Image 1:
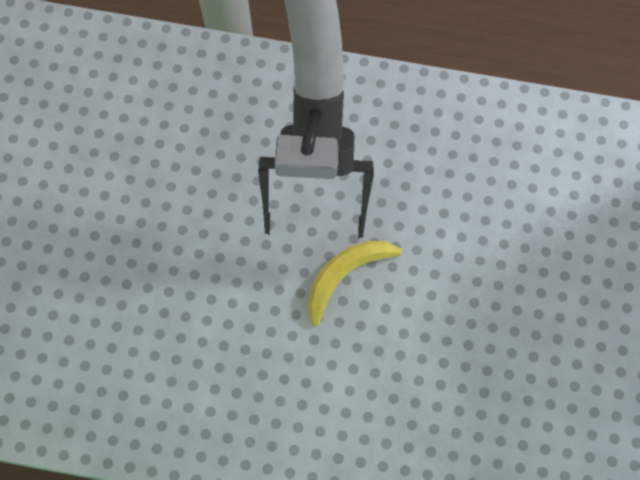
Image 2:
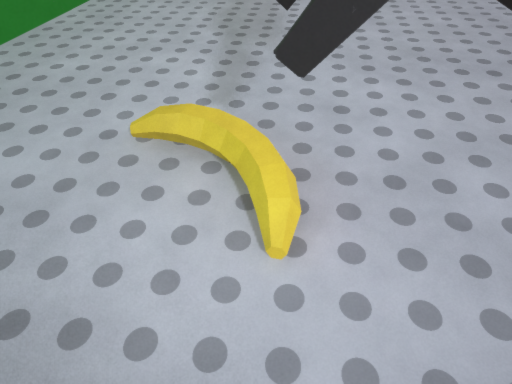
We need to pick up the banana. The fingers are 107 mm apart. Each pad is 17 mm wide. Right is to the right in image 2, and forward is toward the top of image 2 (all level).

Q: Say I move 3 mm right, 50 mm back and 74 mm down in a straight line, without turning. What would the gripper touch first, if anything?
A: The banana
